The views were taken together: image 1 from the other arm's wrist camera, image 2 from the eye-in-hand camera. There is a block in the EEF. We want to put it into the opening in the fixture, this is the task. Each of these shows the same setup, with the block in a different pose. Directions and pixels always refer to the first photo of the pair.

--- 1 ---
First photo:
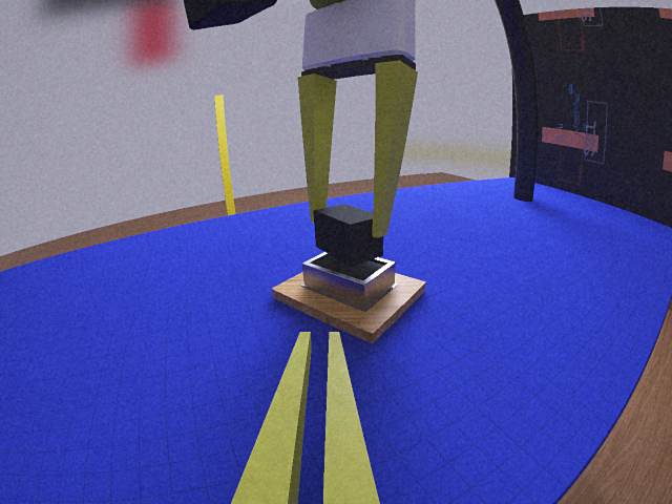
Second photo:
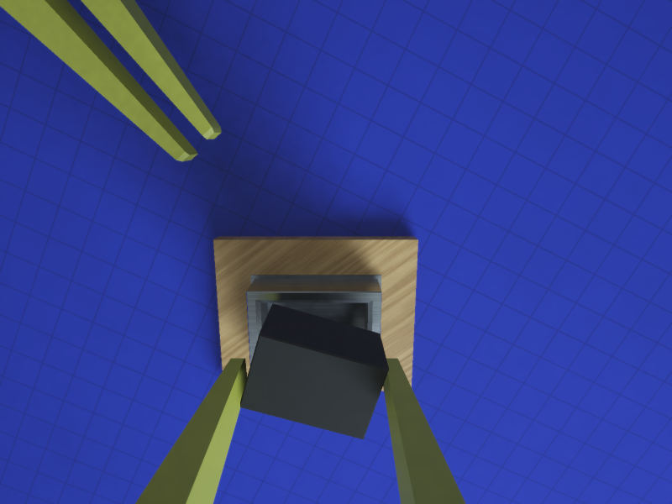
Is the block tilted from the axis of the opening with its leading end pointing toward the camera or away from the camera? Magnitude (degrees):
0°
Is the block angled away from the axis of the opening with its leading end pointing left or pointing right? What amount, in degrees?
0°
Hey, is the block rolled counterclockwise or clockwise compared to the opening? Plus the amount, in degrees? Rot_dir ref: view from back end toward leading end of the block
Clockwise, 17°
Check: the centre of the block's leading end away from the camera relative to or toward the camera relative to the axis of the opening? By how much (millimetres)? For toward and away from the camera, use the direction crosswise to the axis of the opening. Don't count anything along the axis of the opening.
Away, 3 mm
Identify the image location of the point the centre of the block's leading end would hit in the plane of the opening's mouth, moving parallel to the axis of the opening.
[348, 261]

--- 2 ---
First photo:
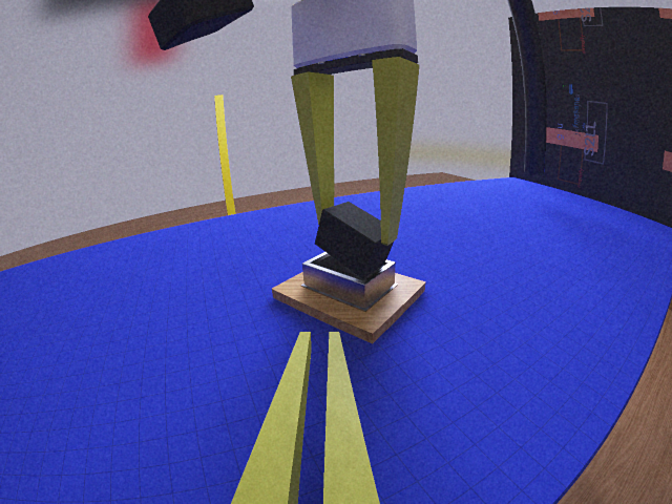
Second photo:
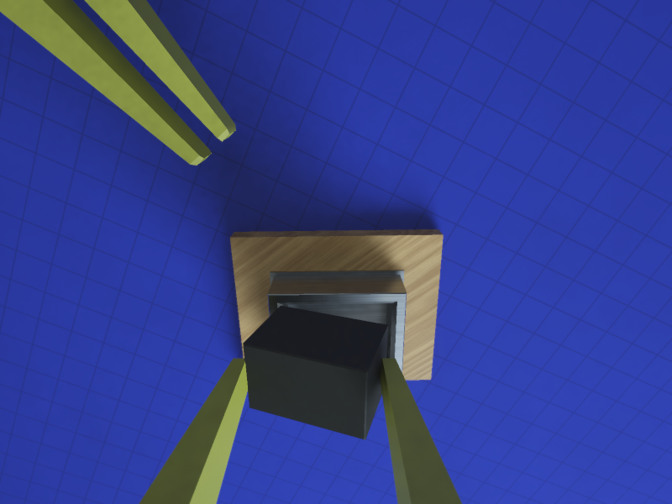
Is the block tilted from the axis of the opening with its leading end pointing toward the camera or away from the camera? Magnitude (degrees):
Away, 12°
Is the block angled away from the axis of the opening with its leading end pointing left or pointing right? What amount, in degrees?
Left, 16°
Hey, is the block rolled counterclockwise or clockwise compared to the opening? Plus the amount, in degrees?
Clockwise, 1°
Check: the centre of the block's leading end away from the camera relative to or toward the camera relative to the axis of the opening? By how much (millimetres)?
Toward, 2 mm
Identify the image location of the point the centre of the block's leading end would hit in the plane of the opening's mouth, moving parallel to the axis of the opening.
[349, 264]

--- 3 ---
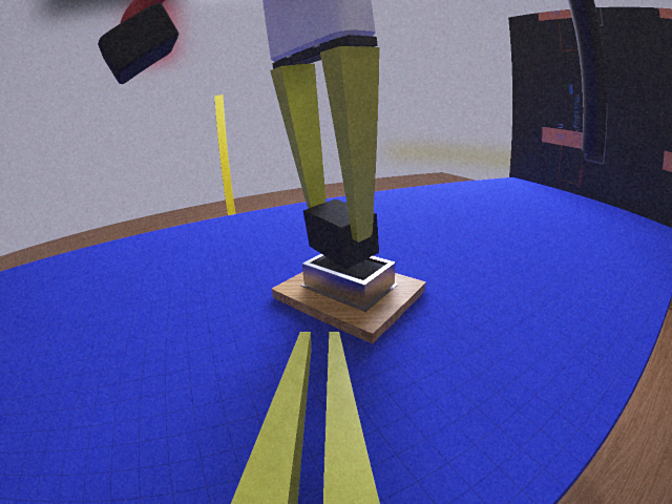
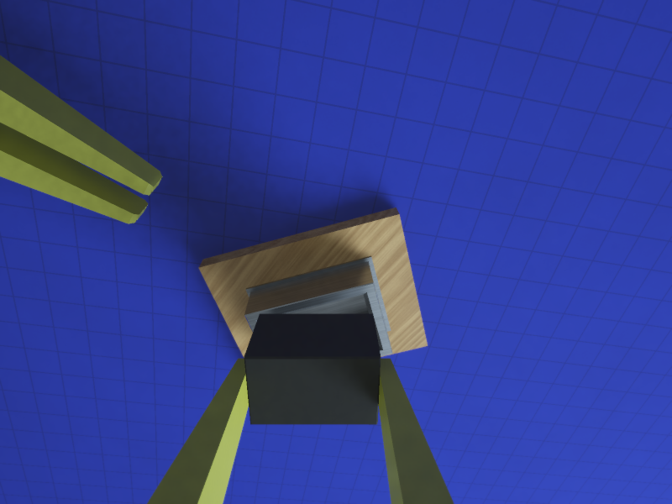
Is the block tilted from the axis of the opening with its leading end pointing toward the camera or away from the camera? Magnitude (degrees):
Away, 6°
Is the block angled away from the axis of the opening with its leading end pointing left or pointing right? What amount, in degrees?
Right, 4°
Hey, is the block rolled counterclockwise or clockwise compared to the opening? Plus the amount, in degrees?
Clockwise, 15°
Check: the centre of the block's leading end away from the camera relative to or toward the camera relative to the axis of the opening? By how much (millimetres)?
Toward, 6 mm
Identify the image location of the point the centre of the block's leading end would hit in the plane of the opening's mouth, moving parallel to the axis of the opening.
[343, 266]
